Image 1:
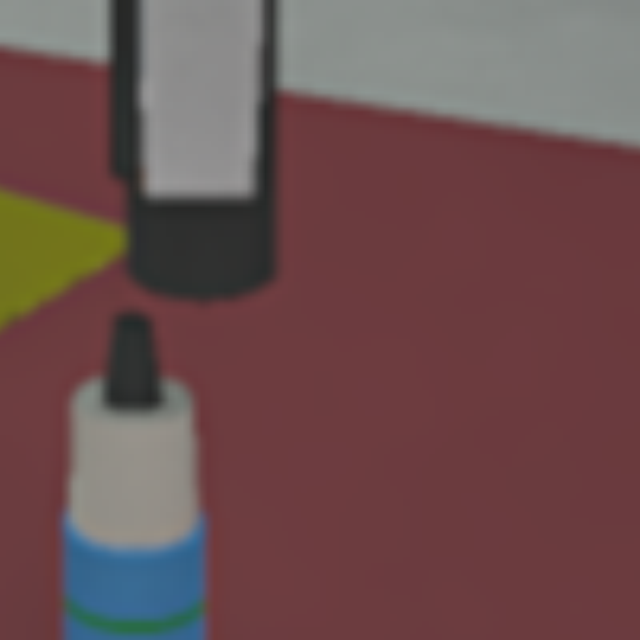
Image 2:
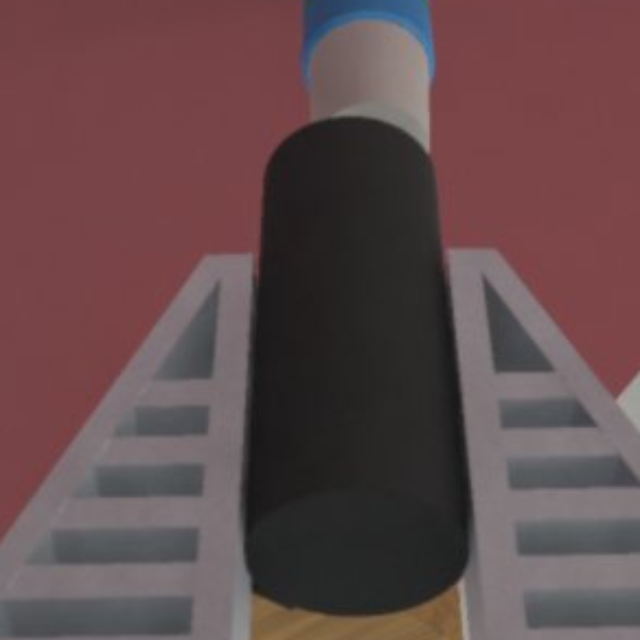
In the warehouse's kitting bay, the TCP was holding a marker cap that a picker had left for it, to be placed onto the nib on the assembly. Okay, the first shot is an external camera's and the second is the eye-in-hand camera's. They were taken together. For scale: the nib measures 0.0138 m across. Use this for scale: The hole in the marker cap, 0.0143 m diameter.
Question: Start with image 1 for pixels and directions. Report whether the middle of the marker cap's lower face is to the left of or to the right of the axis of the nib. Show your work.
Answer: Leading end at (201, 270), nib at (132, 319)
Gap along the axis ≈ 4.6 mm
Pushed straight on, it lands at (201, 309)
Its miss has a component of 69.7 px to the right
Scale that way ≈ 9.47 px/mm
Offset = 69.7 / 9.47 = 7.4 mm
Answer: Right

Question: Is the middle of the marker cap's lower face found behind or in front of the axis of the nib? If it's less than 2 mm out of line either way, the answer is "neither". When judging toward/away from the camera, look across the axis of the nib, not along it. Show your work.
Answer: Image 1: leading end at (201, 270), nib at (132, 319)
Image 2: leading end at (349, 183), nib at (373, 209)
Let g be the gap along the axis, d the offset away from image 1's camera, and s the offset to the right in image 1
s ≈ 7.4 mm
In image 1 it looks 5.3 mm out along the axis: 0.9 g + 0.44 d = 5.3
In image 2 it looks -2.2 mm across the axis (right is positive): -1.0 d + 0.06 s = -2.2
Solving: g = 4.6 mm, d = 2.6 mm
Answer: Behind
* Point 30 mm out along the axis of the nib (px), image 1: (129, 64)
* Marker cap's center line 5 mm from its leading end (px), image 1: (201, 228)
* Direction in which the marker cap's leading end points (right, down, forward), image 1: [0.08, 0.92, 0.38]
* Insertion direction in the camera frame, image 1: [0.08, 0.92, 0.38]
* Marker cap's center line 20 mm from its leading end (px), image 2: (352, 336)
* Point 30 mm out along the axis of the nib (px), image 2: (383, 442)
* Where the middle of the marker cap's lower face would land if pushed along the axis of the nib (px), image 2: (348, 152)
